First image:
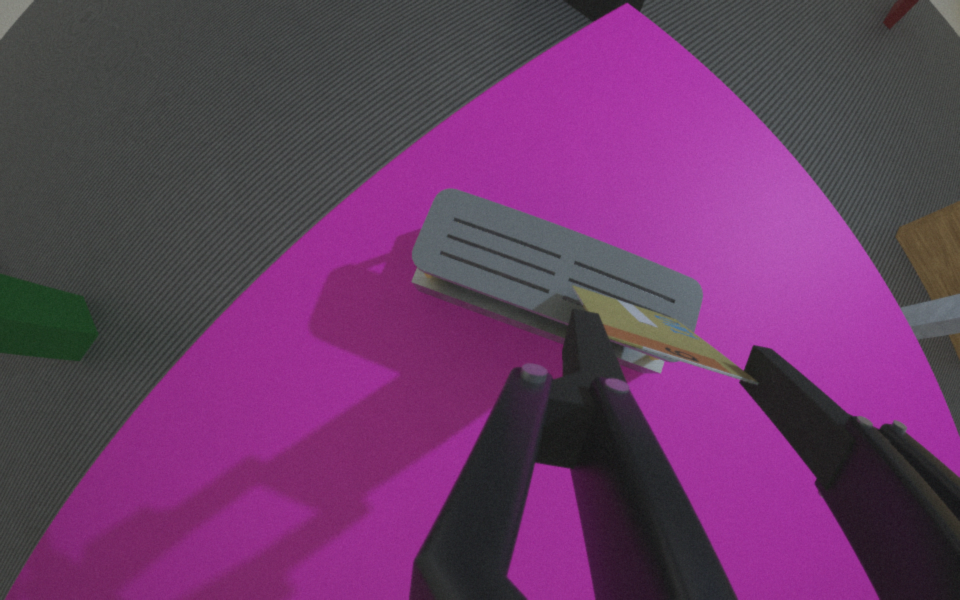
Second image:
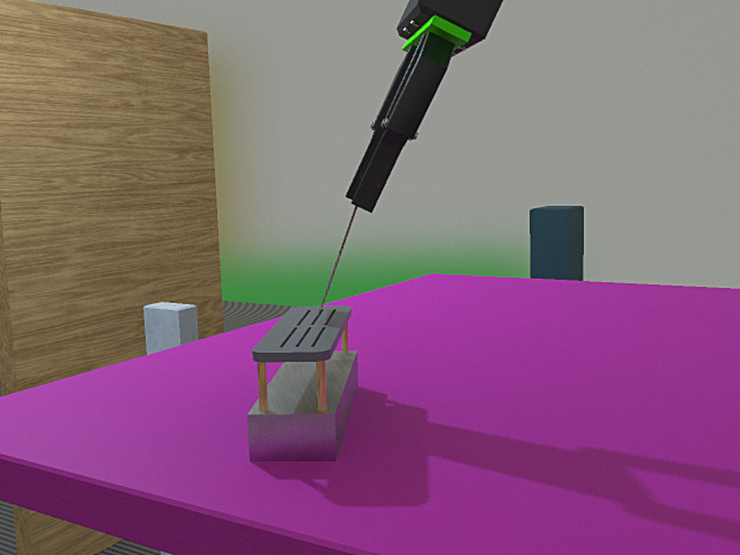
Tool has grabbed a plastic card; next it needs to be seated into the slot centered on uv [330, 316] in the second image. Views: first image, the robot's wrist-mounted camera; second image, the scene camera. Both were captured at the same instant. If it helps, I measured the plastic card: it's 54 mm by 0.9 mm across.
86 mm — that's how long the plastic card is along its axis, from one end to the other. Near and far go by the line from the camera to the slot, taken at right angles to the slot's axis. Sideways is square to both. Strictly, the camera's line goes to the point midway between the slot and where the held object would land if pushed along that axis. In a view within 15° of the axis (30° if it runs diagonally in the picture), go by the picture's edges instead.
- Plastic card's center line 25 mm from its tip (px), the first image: (637, 314)
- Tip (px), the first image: (625, 303)
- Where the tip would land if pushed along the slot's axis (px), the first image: (621, 304)
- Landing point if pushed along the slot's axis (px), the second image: (321, 316)

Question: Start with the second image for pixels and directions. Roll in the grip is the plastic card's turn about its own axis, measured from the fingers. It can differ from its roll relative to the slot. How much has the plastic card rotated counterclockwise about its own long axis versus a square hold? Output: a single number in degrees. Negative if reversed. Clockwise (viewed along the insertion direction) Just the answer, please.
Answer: -6.2
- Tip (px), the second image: (320, 308)

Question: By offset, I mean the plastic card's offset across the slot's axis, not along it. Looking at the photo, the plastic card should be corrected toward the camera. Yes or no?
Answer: Yes

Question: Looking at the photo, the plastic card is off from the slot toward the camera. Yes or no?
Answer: No
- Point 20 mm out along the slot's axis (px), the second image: (329, 287)
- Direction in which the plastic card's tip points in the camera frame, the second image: [-0.33, 0.93, 0.12]
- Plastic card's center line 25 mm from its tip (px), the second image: (332, 274)
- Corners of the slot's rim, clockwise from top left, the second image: (333, 309), (336, 309), (327, 324), (324, 324)

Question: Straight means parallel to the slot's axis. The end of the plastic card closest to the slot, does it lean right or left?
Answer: It leans left.

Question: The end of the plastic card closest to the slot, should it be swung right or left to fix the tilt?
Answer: It should be swung right.
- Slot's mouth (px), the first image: (615, 316)

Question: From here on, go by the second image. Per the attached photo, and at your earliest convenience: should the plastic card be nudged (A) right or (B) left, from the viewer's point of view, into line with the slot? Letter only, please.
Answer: A

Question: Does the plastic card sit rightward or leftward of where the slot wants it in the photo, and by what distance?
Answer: Leftward, 6.3 mm
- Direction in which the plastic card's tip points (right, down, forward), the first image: [0.11, -0.19, 0.98]
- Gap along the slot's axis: 0.53 cm

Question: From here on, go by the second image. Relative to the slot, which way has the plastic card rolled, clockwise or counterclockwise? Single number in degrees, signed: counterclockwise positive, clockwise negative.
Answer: 2.9
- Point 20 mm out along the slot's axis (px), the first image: (629, 310)
